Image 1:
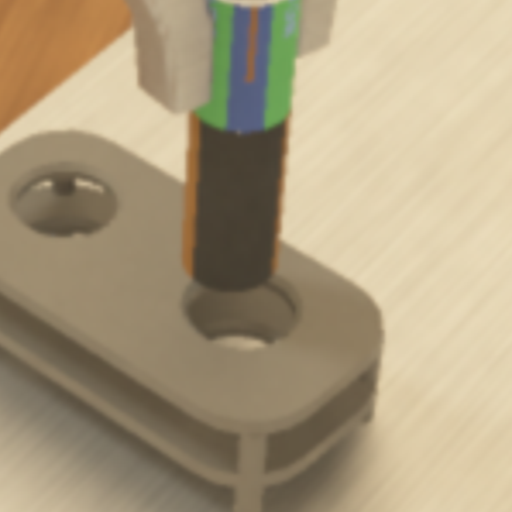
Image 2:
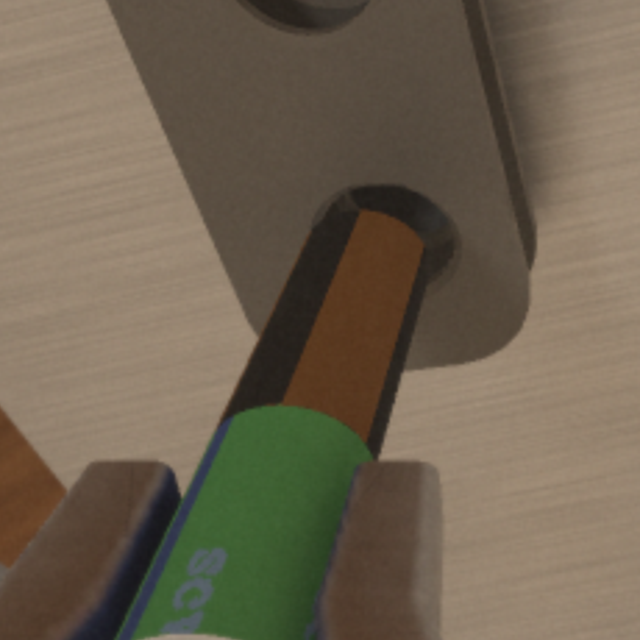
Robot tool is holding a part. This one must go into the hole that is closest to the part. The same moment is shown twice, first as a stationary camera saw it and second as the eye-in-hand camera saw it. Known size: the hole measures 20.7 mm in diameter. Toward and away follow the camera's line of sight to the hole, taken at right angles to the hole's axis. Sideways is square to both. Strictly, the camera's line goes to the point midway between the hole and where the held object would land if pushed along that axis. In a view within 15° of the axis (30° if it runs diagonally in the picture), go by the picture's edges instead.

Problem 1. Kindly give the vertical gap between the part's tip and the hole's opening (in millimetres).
9.0 mm
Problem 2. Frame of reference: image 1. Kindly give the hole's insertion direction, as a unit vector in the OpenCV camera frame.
[-0.02, 0.69, 0.72]
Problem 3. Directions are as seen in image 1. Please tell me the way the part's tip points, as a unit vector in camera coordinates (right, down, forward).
[-0.02, 0.69, 0.72]
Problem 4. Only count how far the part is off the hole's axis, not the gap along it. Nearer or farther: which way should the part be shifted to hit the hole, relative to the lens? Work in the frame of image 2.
Farther
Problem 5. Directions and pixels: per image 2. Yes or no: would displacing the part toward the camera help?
No
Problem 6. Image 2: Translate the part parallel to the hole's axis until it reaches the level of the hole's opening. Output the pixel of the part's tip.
(380, 225)
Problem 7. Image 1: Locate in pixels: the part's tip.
(229, 261)
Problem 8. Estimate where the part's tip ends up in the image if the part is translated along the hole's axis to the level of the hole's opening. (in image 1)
(227, 296)
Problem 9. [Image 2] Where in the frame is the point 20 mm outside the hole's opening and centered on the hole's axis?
(356, 330)
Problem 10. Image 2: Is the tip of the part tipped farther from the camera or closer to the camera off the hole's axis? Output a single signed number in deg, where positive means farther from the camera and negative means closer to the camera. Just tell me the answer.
0
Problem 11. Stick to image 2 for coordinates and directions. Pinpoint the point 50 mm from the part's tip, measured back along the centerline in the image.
(257, 556)
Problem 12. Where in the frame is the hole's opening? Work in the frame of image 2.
(386, 244)
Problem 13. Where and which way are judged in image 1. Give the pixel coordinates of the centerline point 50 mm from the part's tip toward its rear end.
(244, 43)
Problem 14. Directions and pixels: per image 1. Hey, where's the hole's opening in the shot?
(241, 306)
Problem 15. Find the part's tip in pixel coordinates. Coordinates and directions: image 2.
(367, 260)
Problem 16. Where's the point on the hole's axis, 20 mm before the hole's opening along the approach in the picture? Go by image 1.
(247, 225)
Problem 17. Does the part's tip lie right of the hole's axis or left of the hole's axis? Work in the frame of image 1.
left
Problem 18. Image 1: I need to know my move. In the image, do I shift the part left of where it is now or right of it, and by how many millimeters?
Right of it, 2.9 mm
